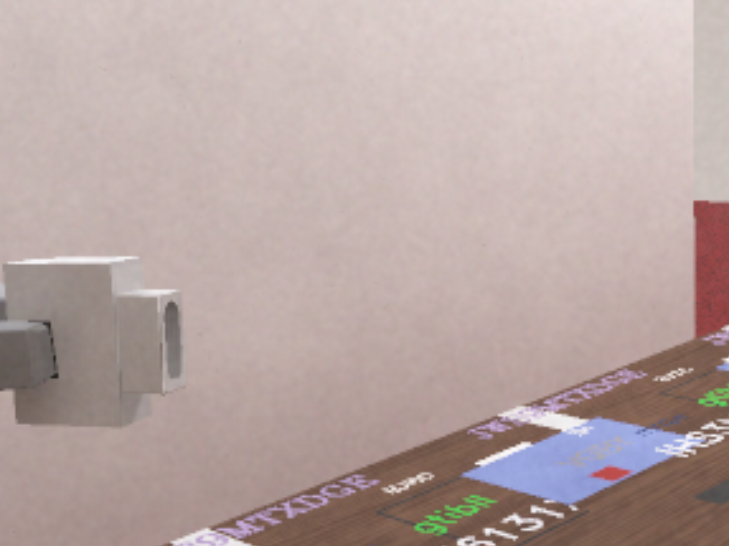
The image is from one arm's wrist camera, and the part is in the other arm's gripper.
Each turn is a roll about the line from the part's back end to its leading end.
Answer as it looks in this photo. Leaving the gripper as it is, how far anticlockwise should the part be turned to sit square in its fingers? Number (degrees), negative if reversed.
7
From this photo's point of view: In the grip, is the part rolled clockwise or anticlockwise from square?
clockwise
